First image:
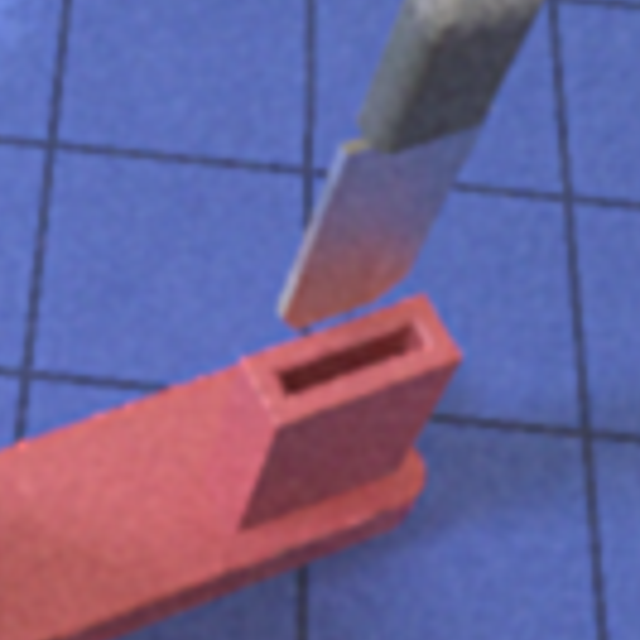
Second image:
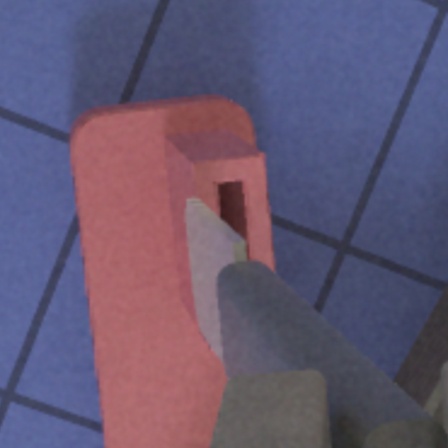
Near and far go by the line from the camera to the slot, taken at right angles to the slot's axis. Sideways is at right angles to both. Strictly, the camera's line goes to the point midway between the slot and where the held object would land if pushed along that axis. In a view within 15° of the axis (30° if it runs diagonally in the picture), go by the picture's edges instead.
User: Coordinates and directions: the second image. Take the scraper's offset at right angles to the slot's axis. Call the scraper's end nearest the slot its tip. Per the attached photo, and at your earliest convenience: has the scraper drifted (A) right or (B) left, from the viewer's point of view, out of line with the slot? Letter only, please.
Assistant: B
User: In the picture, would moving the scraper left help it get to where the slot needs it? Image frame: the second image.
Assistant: No
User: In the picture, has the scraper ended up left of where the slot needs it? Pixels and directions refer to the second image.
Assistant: Yes
